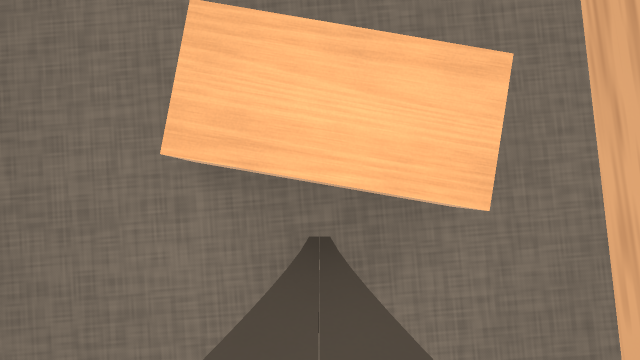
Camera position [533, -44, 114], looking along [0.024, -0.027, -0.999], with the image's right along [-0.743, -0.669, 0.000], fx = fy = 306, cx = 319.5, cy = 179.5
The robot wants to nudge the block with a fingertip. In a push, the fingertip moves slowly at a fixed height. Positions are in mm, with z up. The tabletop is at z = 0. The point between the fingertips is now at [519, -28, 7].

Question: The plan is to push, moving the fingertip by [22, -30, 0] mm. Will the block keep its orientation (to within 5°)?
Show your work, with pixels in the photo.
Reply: The push goes from [319, 252] to [329, 146].
In the photo, it goes mostly up.
The center of mass is at [335, 114]. Projected to the push's height, it's at [334, 118].
The push's line passes through the center of mass.
Pushing up, through the center of mass, slides it with almost no turn.
Answer: Yes

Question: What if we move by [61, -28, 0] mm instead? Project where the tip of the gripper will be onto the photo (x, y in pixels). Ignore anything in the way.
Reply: [245, 77]
